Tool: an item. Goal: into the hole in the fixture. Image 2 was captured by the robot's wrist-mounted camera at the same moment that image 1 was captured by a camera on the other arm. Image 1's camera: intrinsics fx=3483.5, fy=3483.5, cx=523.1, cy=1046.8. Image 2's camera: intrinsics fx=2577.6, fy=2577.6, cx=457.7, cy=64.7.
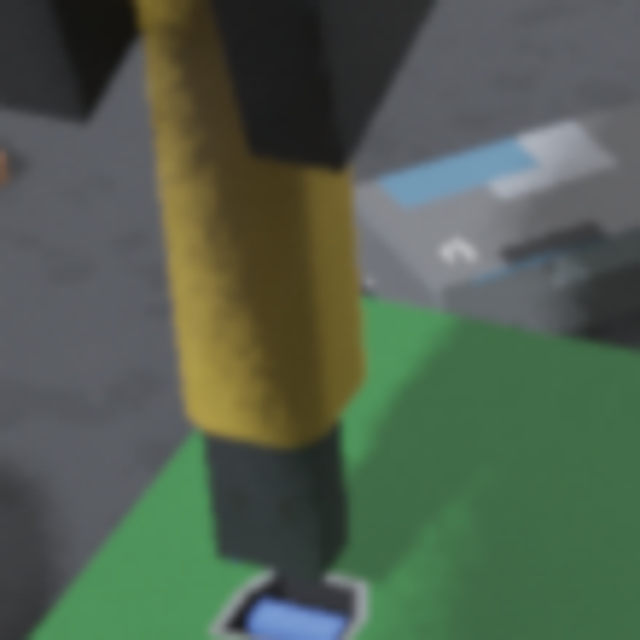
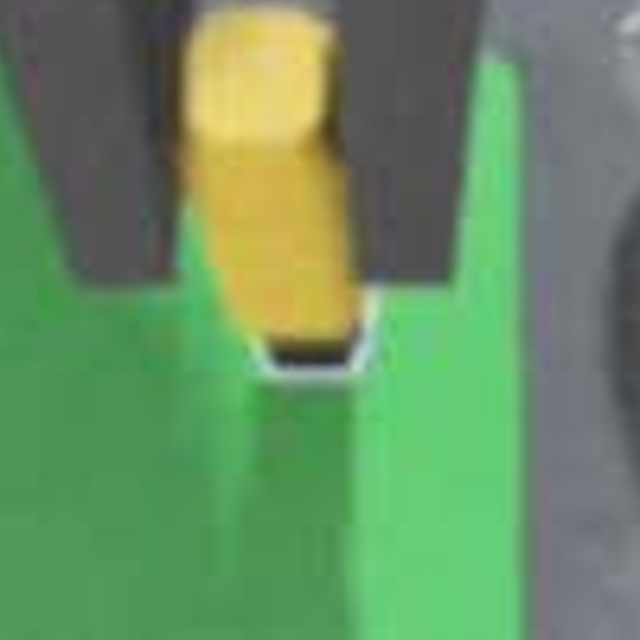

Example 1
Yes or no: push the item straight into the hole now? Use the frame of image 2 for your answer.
Yes. It's lined up and straight, so guide it straight in.
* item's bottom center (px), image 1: (291,542)
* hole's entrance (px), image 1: (297,611)
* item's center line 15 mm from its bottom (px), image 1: (273,359)
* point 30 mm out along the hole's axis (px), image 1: (261,239)
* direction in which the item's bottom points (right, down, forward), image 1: [0.03, 0.70, 0.71]
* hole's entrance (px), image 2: (311,323)
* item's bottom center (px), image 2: (307,304)
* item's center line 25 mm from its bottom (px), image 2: (286,213)
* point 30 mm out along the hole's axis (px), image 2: (288,217)
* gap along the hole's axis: 6 mm
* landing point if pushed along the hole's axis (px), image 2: (311,323)
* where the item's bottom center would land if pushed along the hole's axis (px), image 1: (297,611)
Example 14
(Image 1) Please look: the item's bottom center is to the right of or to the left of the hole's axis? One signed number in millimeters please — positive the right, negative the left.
0
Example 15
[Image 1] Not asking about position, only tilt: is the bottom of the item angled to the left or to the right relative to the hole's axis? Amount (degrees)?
0°
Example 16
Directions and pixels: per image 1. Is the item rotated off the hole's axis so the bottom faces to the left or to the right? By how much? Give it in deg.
0°
